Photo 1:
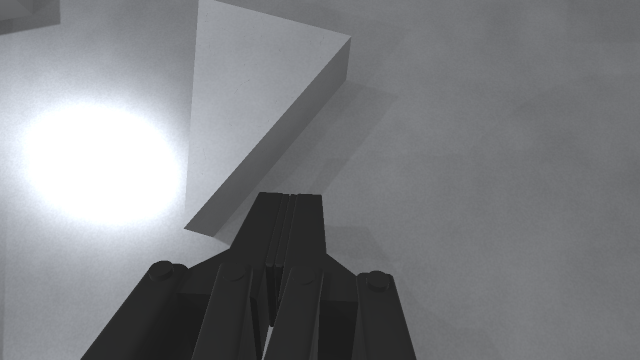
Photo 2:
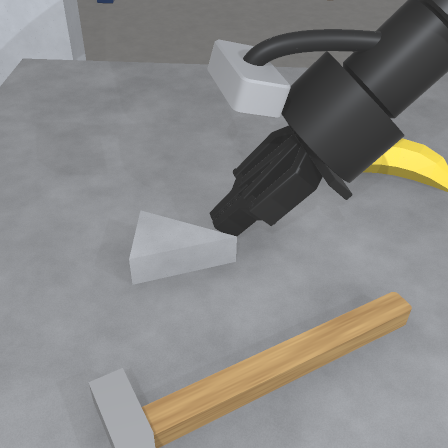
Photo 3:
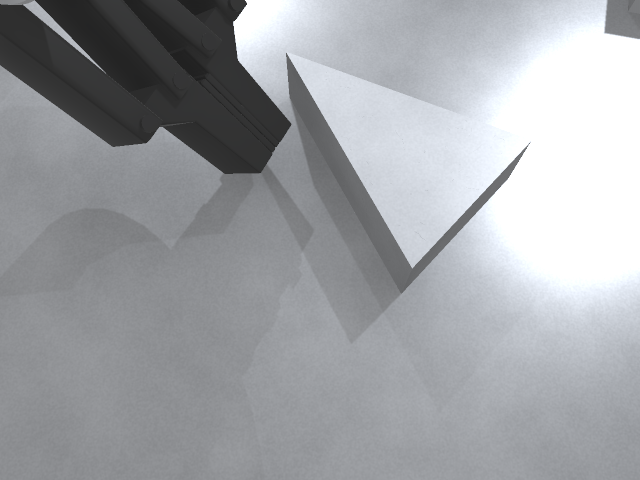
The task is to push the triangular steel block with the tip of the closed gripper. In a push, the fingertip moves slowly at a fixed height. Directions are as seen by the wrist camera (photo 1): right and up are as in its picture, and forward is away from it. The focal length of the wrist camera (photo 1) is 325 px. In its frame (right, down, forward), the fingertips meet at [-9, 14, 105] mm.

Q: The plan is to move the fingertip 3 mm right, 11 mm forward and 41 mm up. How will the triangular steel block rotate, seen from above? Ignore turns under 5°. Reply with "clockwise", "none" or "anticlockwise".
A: anticlockwise
